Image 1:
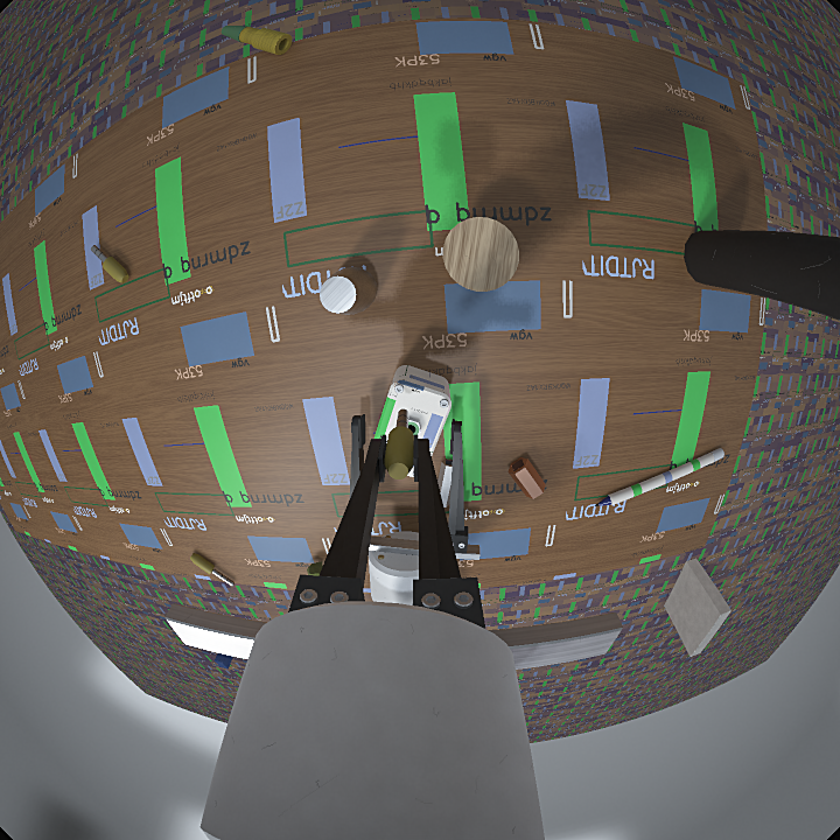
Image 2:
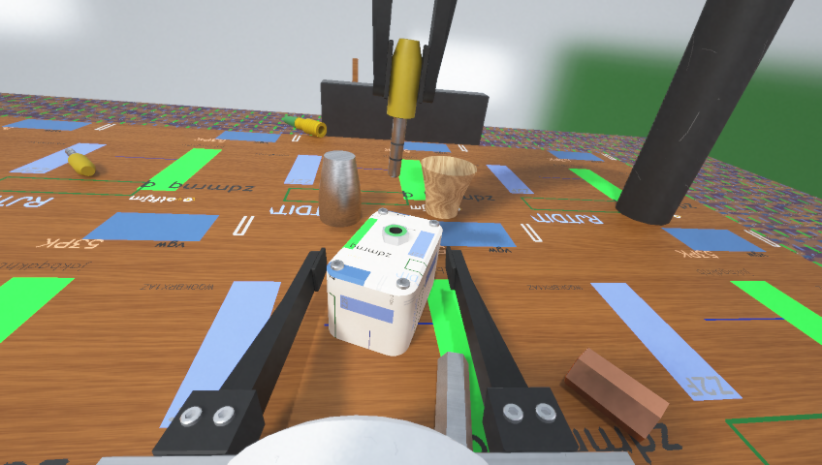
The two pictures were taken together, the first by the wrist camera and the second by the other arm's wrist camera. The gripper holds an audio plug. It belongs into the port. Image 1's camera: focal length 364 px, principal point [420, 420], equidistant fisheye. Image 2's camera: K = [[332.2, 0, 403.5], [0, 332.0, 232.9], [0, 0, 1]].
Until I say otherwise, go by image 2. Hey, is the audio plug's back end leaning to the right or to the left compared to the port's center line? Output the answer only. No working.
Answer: Right

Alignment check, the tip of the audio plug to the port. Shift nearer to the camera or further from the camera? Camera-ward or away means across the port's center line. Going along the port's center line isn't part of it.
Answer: Nearer

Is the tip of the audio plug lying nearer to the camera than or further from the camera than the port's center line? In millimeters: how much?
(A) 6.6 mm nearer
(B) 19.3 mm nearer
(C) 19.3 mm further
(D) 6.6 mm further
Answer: C

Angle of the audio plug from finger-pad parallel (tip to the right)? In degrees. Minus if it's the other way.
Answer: 0

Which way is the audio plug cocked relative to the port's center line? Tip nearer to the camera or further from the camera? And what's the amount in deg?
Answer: Further, 1°

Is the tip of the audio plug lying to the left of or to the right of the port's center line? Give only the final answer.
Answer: Left

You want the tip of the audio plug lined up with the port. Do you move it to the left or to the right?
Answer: Right
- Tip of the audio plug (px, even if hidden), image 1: [403, 413]
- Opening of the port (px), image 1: [410, 429]
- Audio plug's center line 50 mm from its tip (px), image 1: [399, 459]
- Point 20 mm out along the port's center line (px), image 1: [408, 444]
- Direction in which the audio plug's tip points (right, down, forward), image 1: [-0.01, -0.42, 0.91]
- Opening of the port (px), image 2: [395, 230]
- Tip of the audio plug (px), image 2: [393, 175]
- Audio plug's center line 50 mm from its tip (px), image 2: [406, 66]
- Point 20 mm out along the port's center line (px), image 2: [399, 192]
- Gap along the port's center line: 20.3 mm
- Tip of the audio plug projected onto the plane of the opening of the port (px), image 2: [390, 211]
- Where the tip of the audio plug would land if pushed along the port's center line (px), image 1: [405, 400]

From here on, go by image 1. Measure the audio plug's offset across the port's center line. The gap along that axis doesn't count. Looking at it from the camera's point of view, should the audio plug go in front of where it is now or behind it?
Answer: behind

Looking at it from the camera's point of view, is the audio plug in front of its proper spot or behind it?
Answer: front

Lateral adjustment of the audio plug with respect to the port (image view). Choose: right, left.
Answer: Right

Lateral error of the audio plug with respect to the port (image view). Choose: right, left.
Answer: Left
